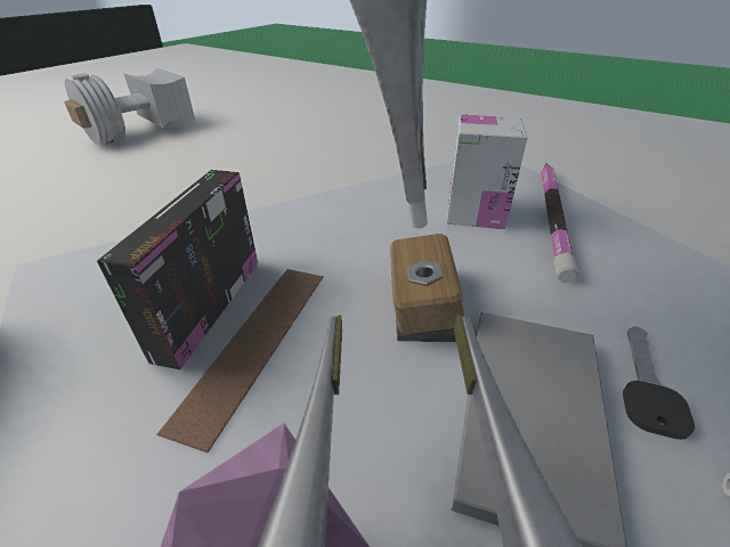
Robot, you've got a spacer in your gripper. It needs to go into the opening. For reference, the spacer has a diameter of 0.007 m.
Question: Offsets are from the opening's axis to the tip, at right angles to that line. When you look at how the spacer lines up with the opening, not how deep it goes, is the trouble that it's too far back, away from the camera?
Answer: Yes
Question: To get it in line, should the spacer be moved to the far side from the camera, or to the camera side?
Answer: To the camera side, 2 mm.
